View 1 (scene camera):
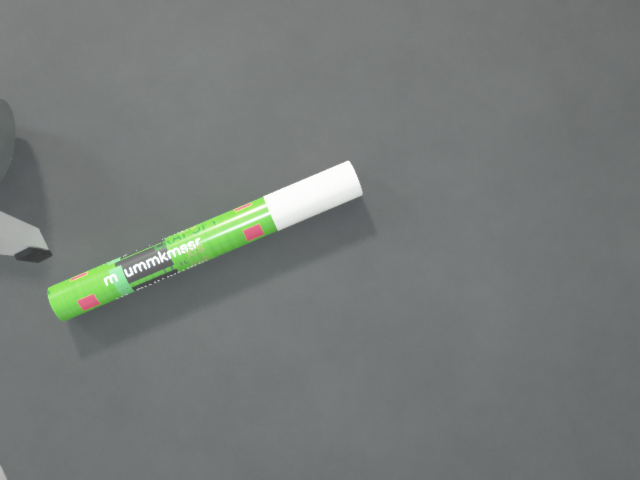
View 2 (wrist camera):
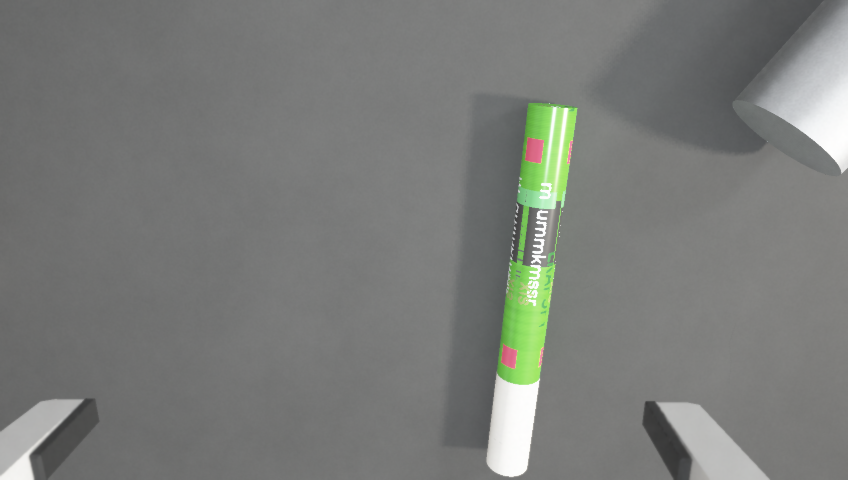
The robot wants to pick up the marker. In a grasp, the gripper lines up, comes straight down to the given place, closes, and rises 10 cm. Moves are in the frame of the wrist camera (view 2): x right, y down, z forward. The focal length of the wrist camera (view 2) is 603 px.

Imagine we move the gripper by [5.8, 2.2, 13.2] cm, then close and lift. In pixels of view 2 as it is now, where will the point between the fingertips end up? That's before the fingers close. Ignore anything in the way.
[550, 371]

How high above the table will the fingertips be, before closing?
0.5 cm

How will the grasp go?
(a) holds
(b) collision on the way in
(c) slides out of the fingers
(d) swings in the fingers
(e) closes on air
a

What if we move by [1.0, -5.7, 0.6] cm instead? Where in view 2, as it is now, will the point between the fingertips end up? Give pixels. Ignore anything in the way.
[430, 72]

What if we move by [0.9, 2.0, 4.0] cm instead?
[423, 449]

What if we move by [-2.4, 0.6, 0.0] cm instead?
[226, 446]

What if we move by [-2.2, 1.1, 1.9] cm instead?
[266, 440]
